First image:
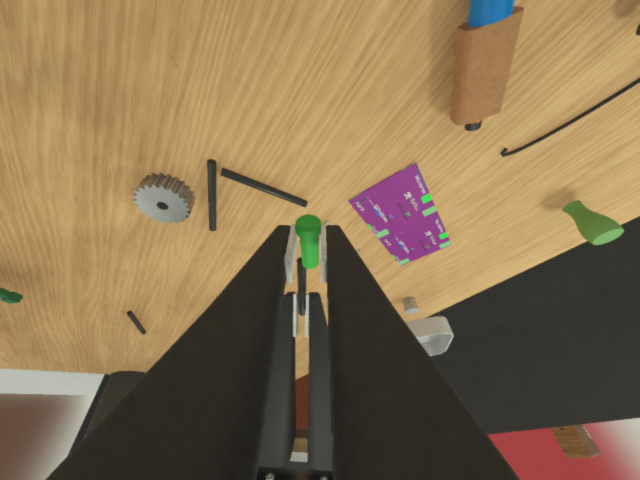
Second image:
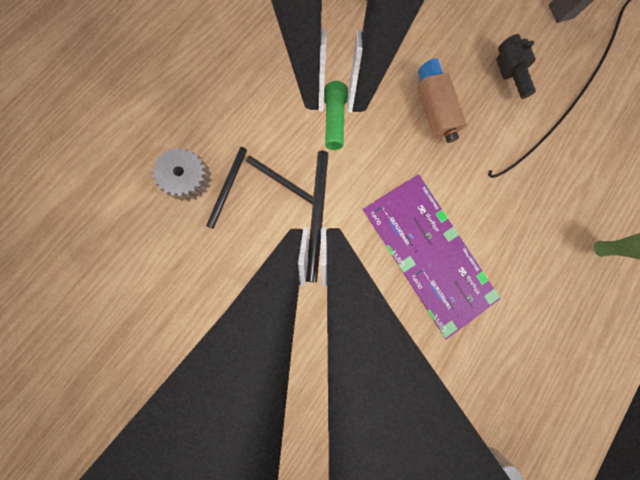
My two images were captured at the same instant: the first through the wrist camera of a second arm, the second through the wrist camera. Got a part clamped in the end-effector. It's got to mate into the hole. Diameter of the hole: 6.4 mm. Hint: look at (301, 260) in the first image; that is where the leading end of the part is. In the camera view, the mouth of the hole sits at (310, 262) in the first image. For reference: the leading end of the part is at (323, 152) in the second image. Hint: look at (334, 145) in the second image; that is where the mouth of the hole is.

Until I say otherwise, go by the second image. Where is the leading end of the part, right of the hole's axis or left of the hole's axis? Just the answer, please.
Left

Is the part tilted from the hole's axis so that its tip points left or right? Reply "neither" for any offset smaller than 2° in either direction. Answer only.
Right

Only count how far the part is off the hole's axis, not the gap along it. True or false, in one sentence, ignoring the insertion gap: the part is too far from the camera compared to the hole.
True, it is too far from the camera.

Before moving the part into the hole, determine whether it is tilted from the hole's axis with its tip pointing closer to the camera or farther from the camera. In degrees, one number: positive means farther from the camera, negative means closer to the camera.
0

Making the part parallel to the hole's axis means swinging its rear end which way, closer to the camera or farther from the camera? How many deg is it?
0°
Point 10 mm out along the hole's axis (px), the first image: (311, 273)
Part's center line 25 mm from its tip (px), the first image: (301, 284)
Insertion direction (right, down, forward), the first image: [-0.01, -0.69, -0.72]
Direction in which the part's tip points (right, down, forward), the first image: [0.05, -0.69, -0.72]
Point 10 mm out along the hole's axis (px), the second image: (333, 164)
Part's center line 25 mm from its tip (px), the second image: (318, 199)
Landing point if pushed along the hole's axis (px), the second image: (323, 149)
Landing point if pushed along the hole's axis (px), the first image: (301, 258)

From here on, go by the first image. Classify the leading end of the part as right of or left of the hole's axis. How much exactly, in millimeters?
5.0 mm left

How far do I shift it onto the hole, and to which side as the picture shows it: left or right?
5.0 mm to the right
